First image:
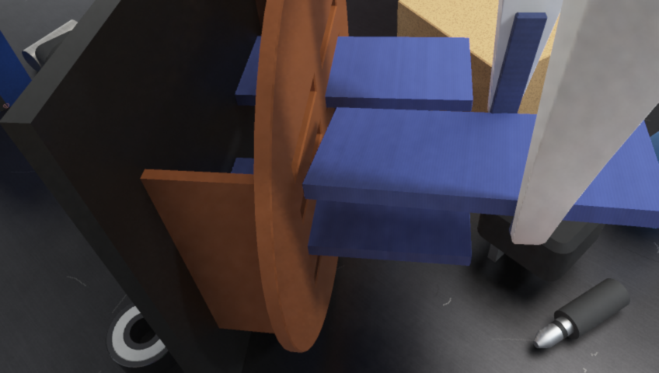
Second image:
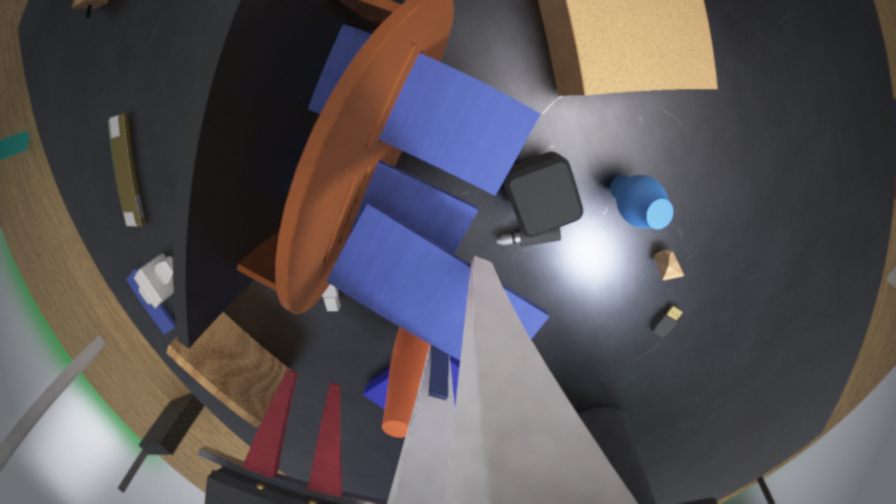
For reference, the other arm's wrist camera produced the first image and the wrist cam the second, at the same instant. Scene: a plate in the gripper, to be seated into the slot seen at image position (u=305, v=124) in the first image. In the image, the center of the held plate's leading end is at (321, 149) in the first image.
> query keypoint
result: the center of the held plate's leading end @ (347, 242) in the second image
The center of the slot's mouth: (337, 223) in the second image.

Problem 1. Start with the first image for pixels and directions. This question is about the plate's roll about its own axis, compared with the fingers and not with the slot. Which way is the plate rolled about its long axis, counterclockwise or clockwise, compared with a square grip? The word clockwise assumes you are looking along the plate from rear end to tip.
clockwise

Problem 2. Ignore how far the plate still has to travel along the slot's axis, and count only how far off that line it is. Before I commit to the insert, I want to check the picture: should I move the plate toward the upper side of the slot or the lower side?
Move it toward the upper side in the picture.

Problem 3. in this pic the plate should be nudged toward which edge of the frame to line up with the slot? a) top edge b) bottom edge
a

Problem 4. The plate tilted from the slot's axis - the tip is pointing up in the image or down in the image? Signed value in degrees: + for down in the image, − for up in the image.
-1

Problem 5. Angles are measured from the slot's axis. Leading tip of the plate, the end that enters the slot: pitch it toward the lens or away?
Toward the lens

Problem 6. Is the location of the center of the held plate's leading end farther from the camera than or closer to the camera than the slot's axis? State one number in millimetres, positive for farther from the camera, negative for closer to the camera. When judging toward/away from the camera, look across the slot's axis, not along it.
-3.4

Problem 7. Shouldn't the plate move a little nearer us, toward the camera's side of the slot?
No

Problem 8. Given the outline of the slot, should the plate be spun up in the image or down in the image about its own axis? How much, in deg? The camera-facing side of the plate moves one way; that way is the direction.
down, 9°

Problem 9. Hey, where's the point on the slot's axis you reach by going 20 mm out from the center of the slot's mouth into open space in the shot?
(376, 127)

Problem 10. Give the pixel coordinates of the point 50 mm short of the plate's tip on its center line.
(513, 160)

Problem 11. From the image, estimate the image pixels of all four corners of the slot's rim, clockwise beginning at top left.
(314, 74), (316, 91), (295, 181), (291, 165)

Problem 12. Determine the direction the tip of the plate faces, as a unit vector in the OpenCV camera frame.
[-0.96, -0.07, 0.26]

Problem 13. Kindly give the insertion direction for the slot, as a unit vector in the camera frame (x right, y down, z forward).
[-0.99, -0.05, 0.15]

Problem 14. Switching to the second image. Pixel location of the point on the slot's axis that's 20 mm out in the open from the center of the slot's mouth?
(386, 246)

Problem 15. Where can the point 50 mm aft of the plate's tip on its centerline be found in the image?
(457, 310)

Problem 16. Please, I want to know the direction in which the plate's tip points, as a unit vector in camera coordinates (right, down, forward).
[-0.84, -0.52, -0.12]

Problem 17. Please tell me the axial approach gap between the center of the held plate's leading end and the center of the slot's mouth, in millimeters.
5.5 mm

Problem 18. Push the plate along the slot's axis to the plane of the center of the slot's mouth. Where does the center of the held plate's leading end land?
(334, 236)

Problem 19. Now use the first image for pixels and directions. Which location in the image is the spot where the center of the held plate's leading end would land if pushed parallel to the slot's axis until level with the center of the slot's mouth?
(302, 148)

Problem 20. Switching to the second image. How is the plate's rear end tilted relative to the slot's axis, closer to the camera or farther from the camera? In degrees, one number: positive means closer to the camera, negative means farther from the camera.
1

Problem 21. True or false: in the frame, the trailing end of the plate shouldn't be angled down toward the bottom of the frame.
True

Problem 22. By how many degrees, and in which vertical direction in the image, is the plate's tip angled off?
7° up
